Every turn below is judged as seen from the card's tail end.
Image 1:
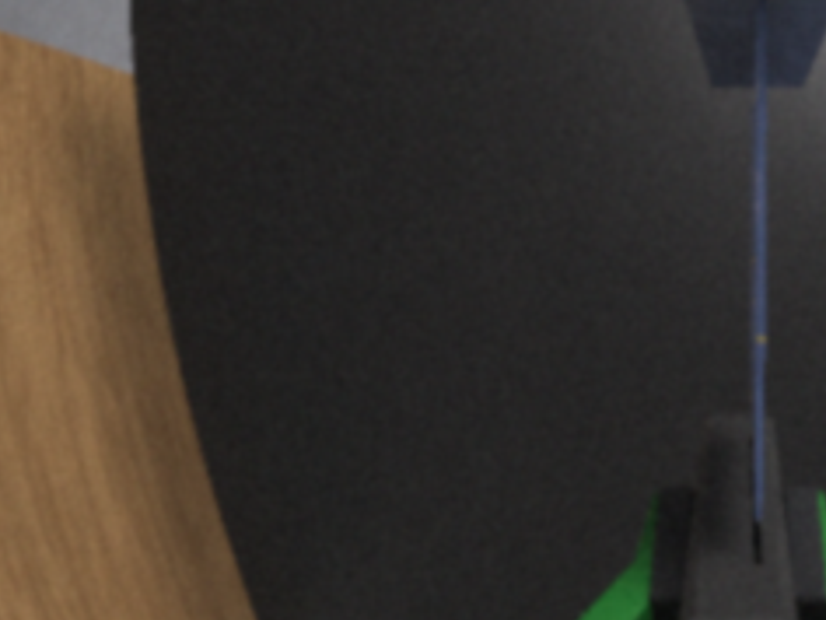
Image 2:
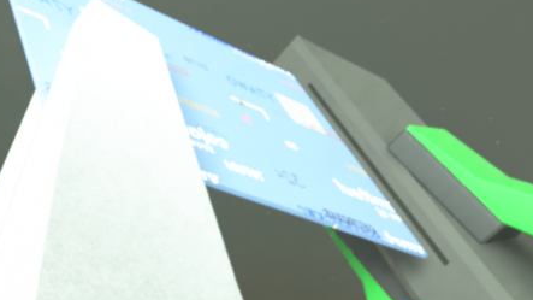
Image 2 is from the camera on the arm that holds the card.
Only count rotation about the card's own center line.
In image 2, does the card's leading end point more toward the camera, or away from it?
Away
